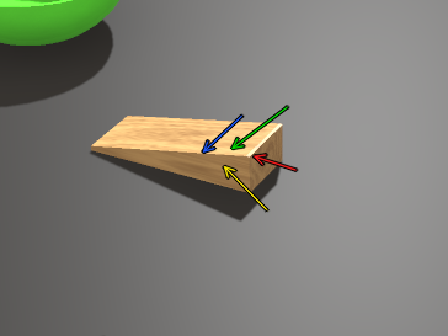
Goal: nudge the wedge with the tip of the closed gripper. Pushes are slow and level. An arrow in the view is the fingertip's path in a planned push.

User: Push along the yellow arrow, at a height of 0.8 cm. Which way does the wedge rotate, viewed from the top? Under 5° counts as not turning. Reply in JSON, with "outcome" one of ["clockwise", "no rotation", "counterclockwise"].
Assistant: {"outcome": "counterclockwise"}
